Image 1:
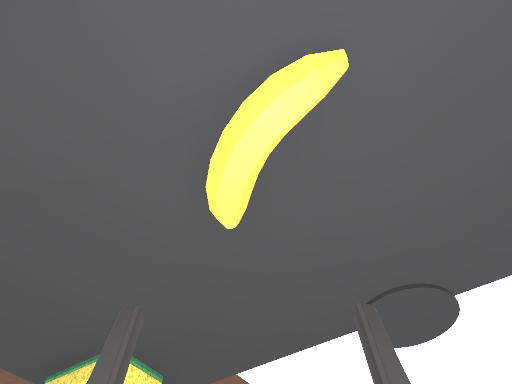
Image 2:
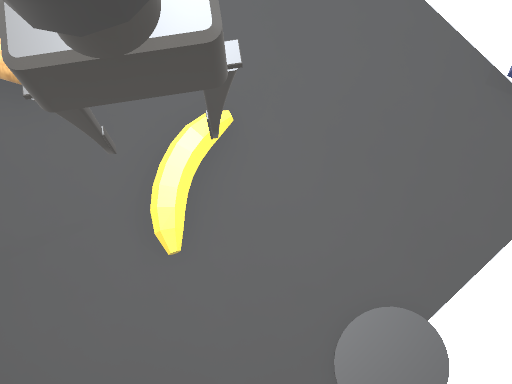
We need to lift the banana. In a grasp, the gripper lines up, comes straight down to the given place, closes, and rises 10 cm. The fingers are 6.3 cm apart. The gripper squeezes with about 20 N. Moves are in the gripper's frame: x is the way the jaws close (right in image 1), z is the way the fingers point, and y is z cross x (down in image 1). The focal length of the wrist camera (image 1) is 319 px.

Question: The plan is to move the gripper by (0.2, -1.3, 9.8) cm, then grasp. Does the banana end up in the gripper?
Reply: No
